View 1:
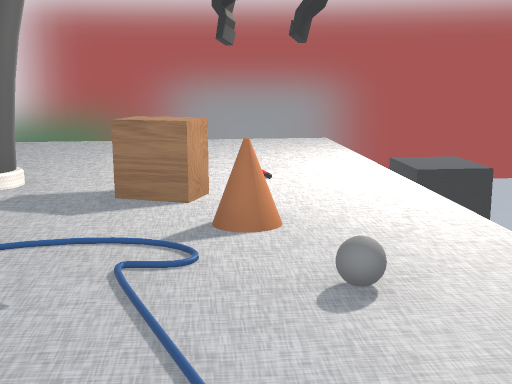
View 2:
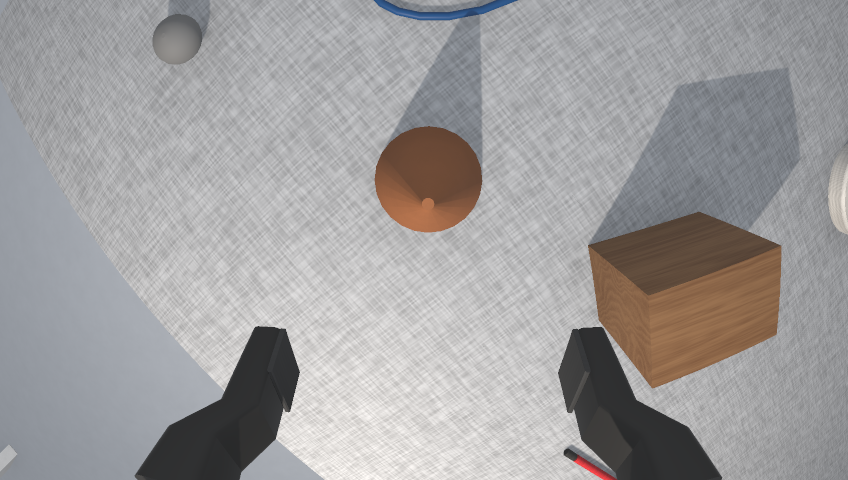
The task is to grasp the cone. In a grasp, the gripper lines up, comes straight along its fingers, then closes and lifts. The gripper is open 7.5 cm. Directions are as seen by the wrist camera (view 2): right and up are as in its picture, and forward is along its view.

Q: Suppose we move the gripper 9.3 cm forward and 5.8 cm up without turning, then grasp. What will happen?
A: It's held firmly, and lifts cleanly.

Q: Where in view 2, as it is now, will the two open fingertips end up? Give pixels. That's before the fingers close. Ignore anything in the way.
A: [349, 184] and [504, 184]

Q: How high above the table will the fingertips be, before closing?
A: 7.0 cm

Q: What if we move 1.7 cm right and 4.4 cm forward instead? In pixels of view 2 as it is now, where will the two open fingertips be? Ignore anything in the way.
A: [372, 323] and [571, 321]

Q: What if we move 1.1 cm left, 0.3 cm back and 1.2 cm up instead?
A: [251, 309] and [530, 313]

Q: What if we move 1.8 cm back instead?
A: [271, 369] and [587, 370]

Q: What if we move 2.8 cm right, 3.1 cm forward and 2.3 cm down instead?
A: [399, 394] and [604, 387]

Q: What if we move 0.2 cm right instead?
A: [300, 351] and [571, 351]

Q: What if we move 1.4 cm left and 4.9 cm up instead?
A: [244, 173] and [516, 170]

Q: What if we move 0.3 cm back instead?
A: [290, 353] and [567, 353]

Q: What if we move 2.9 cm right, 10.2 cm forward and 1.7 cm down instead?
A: [409, 333] and [554, 331]
